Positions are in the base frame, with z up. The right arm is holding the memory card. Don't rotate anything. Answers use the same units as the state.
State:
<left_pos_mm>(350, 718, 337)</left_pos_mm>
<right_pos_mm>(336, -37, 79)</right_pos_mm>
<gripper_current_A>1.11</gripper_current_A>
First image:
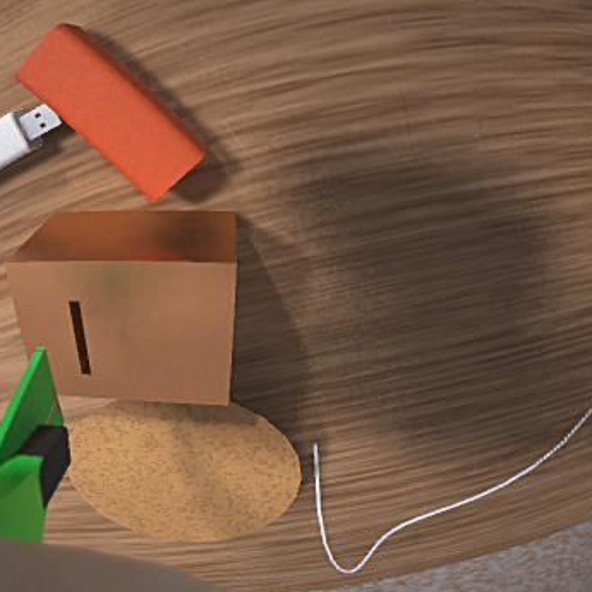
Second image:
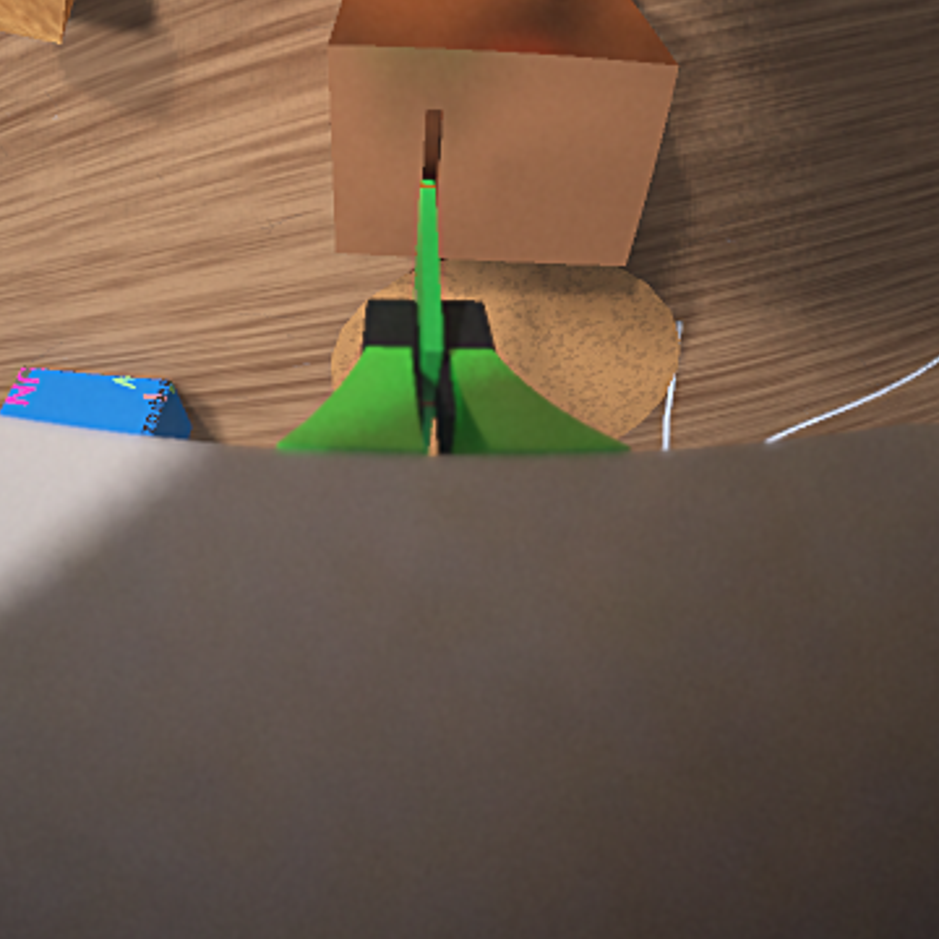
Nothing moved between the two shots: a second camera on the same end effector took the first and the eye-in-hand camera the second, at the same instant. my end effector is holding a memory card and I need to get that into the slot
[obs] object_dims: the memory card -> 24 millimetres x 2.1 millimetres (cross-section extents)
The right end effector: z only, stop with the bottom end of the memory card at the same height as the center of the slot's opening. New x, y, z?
(336, -37, 57)
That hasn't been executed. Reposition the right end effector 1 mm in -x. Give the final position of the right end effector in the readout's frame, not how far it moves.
(335, -37, 79)
